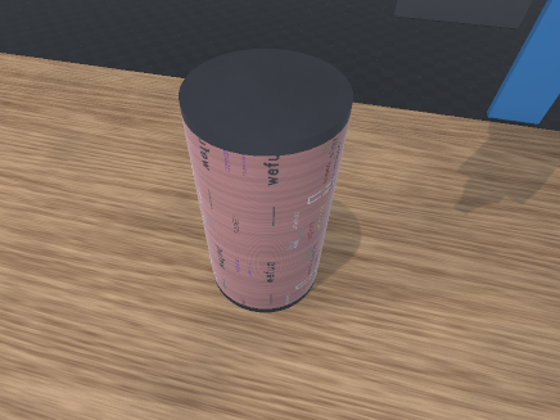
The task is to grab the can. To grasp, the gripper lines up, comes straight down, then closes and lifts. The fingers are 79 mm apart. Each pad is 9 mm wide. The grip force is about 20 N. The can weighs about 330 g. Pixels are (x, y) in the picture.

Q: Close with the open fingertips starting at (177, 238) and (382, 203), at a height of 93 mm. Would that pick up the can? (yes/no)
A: no
